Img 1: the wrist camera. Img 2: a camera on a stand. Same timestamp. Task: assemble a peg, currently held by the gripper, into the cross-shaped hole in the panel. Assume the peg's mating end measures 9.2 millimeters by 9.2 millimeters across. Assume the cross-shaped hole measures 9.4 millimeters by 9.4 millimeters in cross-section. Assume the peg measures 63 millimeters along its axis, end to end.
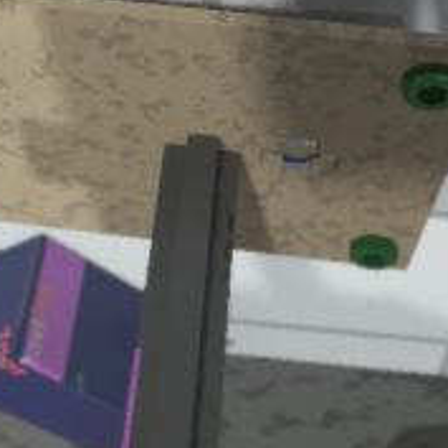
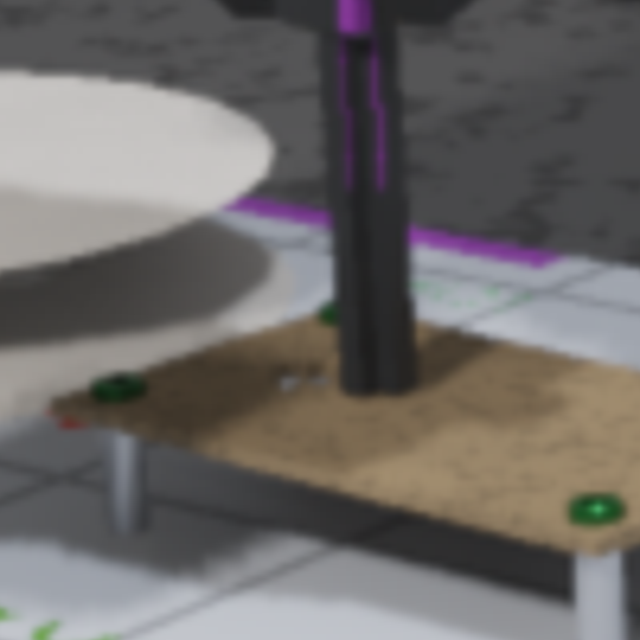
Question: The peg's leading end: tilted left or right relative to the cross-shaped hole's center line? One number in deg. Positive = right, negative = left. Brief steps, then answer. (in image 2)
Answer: Leading end at [380, 389]
30 mm back along its center line: [364, 137]
If it were straight, that would be at [364, 137]
The difference has a component of 0.0 px right
At about 8.87 px/mm, that's 0.0 / 8.87 = 0.0 mm
Its tail end leans asin(0.0 / 30) = 0° that way
=> 0
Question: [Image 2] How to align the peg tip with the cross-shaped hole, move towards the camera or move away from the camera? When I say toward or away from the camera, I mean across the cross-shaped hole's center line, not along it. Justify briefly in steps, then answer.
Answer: Image 2: leading end at [380, 389], cross-shaped hole at [305, 374]
Image 1: leading end at [201, 153], cross-shaped hole at [298, 161]
Let g be the gap along the axis, d the offset away from image 2's camera, and s the offset to the right in image 2
s ≈ 8.5 mm
In image 2 it looks -2.3 mm out along the axis: 0.96 g + 0.3 d = -2.3
In image 1 it looks -11.8 mm across the axis (right is positive): 0.65 d - 0.76 s = -11.8
Solving: g = 0.2 mm, d = -8.2 mm
=> away
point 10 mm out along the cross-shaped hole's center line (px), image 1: [297, 237]
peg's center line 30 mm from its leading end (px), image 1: [174, 411]
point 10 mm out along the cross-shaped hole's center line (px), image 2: [300, 291]
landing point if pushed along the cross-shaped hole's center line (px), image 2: [380, 390]
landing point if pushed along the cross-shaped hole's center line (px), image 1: [202, 152]
